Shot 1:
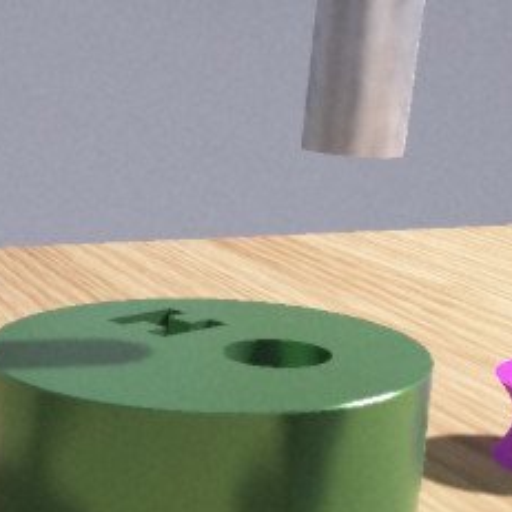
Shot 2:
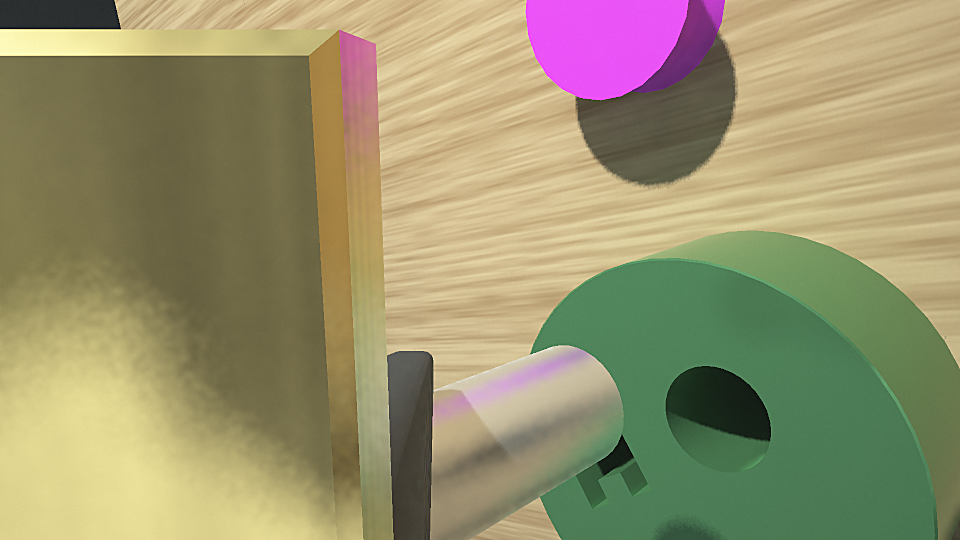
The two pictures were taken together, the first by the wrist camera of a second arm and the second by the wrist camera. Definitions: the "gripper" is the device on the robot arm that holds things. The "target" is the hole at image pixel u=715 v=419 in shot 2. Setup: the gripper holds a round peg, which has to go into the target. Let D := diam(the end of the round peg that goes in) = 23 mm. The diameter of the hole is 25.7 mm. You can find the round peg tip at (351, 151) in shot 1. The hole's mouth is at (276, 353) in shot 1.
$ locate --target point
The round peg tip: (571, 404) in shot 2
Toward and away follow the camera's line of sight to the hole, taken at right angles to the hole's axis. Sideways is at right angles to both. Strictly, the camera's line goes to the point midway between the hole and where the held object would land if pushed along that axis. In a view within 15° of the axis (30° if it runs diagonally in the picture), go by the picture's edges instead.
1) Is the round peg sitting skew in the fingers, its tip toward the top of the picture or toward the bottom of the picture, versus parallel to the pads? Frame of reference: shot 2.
down
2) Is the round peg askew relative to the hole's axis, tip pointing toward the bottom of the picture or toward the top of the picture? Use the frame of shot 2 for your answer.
down
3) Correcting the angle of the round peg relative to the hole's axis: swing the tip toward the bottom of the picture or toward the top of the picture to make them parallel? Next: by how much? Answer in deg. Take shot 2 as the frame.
up, 2°
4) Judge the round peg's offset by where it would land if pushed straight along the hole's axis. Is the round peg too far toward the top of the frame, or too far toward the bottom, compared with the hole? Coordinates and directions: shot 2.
Too far toward the top
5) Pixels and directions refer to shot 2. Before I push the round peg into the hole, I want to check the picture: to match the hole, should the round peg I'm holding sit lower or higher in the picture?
lower
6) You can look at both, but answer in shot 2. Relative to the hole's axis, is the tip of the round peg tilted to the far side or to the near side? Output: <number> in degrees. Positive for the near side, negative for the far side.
-2
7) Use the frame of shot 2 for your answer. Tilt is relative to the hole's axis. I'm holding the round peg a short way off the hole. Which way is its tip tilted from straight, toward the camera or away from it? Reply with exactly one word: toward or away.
away
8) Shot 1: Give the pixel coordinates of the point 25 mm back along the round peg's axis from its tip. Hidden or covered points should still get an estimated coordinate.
(366, 33)
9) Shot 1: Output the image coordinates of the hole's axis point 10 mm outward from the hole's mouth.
(279, 310)
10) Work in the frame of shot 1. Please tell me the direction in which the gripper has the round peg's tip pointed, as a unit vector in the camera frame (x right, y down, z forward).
[-0.06, 0.92, 0.38]
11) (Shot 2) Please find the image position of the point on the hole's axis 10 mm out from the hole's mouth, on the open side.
(695, 434)
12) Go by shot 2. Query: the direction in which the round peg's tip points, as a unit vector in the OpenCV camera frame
[0.68, -0.14, 0.72]
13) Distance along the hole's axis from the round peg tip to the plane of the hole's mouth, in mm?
44.1 mm
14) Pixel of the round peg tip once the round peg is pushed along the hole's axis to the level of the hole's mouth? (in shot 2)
(681, 343)
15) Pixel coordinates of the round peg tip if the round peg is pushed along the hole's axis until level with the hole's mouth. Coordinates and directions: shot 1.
(336, 342)
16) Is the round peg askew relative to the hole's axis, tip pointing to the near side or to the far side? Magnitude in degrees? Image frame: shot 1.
near side, 1°
